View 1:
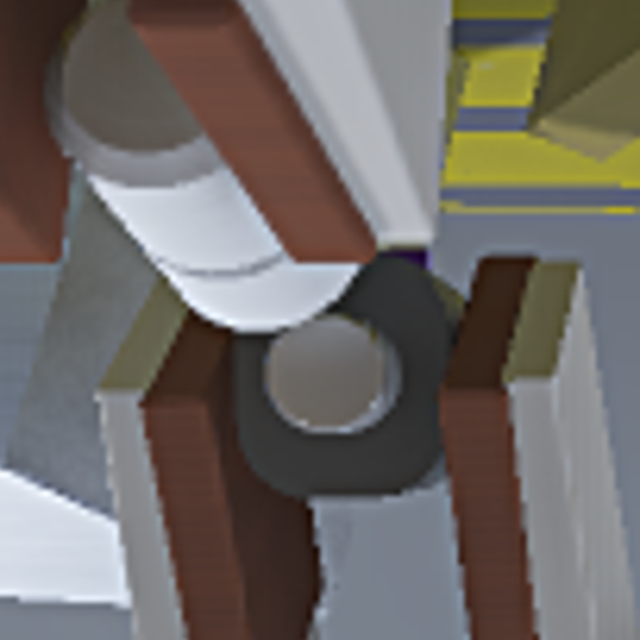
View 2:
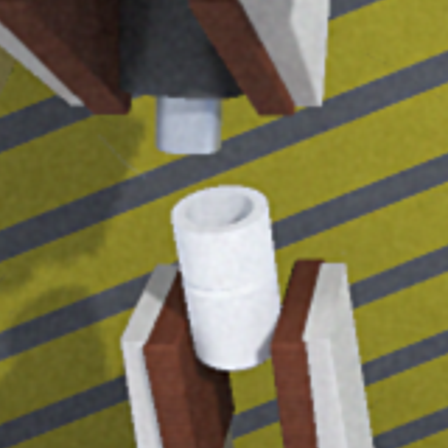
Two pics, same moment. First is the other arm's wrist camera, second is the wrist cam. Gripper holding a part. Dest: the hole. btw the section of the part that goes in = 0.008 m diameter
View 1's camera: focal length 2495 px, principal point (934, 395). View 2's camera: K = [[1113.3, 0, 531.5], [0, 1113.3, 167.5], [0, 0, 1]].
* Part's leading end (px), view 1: (325, 372)
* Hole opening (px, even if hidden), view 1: (266, 235)
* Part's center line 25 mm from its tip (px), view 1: (376, 379)
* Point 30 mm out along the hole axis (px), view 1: (368, 384)
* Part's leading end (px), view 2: (188, 148)
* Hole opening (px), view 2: (220, 209)
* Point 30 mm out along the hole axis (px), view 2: (188, 1)
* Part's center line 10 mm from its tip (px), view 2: (190, 70)
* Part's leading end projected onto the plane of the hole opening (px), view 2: (201, 229)
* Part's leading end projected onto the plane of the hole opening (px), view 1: (280, 310)
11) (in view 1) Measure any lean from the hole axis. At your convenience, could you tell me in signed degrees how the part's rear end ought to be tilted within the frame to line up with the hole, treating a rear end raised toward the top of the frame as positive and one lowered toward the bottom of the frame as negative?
-17°
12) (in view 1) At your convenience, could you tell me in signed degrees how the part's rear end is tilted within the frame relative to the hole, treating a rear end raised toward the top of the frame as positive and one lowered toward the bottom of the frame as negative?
+17°
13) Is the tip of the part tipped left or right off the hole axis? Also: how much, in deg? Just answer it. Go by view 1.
5 deg right
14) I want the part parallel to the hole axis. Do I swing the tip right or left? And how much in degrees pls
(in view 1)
5 deg left
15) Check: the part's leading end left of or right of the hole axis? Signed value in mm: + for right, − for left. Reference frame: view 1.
+1.3
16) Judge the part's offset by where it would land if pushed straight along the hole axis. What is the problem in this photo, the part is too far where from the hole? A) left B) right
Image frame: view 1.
B
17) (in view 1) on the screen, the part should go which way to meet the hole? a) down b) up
b
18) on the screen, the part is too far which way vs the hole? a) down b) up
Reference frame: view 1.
a
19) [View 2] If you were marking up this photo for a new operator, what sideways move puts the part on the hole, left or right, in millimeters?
Right, 2.7 mm
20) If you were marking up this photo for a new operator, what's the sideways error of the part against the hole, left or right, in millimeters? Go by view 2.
Left, 2.7 mm
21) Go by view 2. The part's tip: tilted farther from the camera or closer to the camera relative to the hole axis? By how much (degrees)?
15 deg closer
